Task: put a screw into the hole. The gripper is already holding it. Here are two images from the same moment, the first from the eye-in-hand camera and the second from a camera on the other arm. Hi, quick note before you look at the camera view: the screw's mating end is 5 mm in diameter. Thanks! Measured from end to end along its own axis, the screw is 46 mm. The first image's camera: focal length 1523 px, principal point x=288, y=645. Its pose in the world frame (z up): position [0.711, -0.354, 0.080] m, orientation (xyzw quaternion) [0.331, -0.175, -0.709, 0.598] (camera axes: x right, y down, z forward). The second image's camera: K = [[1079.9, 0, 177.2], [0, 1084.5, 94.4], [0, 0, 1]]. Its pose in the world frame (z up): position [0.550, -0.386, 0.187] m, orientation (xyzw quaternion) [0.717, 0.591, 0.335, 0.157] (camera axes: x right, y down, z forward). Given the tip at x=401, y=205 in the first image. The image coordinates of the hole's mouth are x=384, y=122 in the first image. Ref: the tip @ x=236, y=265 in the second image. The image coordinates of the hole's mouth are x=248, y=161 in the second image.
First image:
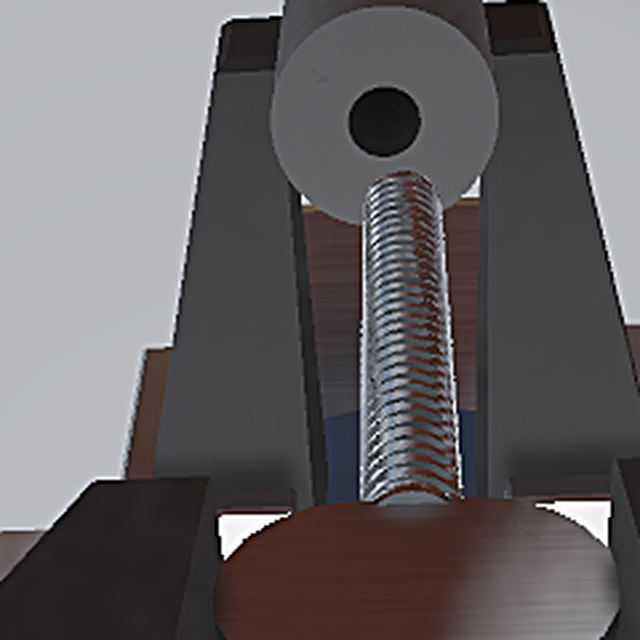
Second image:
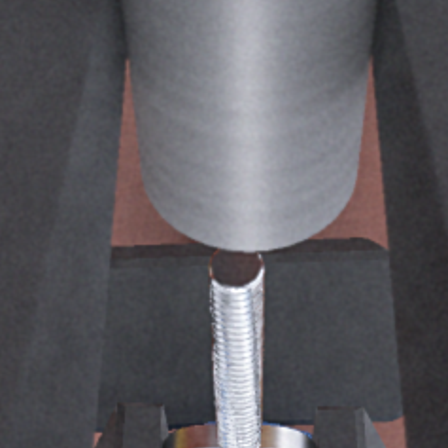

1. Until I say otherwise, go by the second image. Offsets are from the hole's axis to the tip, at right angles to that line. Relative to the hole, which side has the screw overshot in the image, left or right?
Left

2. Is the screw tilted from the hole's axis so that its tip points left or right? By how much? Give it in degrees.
0°

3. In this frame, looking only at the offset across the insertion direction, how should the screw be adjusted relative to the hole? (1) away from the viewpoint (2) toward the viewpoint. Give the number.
2
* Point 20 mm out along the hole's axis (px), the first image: x=386, y=256
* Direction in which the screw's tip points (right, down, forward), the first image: [0.04, -0.67, 0.74]
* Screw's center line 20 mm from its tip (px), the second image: x=238, y=378
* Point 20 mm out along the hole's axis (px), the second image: x=248, y=304
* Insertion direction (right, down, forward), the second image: [-0.05, -0.68, -0.73]
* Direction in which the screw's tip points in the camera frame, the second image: [-0.05, -0.68, -0.73]
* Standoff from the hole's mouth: 1.56 cm
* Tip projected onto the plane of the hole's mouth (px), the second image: x=234, y=149
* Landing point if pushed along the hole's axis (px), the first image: x=398, y=104
